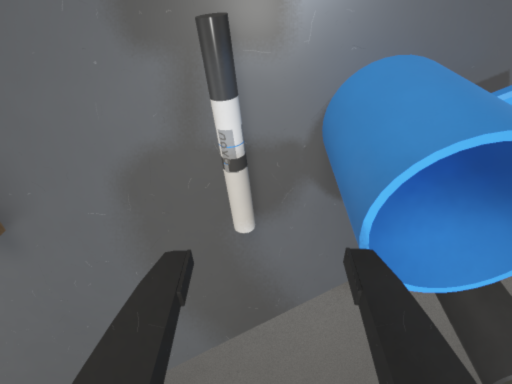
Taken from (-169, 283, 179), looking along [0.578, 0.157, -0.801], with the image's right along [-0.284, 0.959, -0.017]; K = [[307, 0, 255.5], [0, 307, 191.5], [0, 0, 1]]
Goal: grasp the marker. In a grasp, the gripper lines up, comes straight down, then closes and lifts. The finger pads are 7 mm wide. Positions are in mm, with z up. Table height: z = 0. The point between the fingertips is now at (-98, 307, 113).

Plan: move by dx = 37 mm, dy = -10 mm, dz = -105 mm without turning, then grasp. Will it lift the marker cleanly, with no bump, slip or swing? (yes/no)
yes

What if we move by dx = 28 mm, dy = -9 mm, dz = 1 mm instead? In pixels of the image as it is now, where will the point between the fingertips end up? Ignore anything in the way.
(222, 302)

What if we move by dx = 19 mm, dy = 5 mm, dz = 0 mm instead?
(263, 293)

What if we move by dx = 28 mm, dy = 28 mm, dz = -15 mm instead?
(309, 284)

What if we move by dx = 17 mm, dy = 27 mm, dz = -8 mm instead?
(319, 282)

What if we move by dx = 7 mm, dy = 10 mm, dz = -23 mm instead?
(285, 227)

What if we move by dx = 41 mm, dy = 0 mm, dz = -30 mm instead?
(240, 262)

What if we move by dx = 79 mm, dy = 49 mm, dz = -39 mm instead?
(304, 307)
